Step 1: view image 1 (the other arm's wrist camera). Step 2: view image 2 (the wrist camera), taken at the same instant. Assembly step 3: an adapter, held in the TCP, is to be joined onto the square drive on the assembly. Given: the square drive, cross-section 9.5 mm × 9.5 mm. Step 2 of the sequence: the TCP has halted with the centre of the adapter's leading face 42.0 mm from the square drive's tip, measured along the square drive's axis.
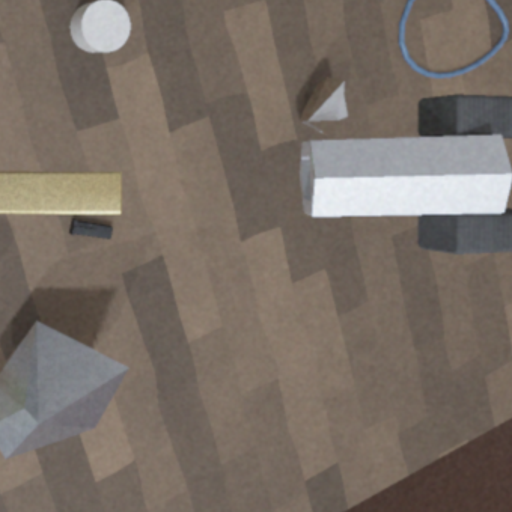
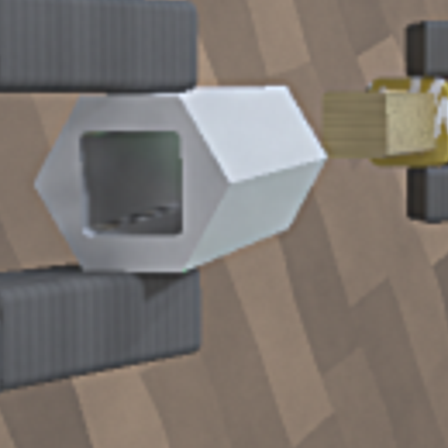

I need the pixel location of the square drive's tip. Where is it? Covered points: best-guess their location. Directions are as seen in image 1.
(121, 192)
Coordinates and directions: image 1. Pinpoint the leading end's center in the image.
(306, 178)
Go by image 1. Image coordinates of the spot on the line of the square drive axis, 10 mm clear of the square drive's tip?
(165, 192)
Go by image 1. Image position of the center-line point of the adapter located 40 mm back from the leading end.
(492, 173)
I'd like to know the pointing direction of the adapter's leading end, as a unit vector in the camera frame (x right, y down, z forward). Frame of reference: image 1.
[-0.99, 0.03, 0.12]
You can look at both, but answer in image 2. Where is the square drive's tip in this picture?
(354, 125)
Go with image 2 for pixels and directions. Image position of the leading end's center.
(248, 157)
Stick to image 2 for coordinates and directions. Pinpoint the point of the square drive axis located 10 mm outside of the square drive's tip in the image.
(335, 126)
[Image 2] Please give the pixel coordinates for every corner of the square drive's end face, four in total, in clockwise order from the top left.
(322, 92), (386, 91), (387, 158), (322, 158)
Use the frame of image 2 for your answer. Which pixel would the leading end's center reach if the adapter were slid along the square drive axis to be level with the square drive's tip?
(343, 148)
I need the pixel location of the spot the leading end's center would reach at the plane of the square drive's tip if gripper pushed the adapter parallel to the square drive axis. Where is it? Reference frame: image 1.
(121, 177)
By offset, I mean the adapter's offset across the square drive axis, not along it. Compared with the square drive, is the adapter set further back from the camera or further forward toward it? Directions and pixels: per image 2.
Further back
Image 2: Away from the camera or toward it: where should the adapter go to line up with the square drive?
Toward it
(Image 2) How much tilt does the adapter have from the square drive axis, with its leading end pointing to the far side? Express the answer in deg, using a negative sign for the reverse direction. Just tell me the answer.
3
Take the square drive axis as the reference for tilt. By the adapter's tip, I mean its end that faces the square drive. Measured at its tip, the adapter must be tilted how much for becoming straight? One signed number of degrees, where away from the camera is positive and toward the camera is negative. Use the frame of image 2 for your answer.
-3°
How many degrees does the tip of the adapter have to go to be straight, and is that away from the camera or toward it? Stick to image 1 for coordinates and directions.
3°, toward the camera
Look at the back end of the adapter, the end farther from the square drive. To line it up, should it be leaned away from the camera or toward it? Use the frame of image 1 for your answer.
Away
